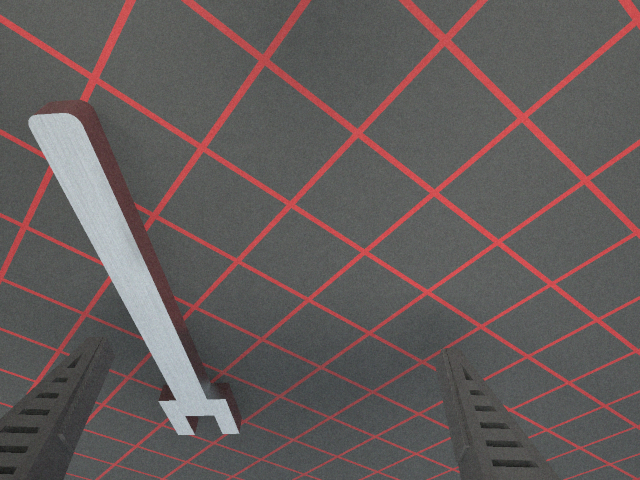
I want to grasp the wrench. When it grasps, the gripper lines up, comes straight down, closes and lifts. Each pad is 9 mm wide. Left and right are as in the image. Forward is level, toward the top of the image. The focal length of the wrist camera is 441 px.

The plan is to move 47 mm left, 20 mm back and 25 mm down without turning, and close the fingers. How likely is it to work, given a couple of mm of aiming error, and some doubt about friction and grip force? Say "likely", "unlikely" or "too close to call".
likely
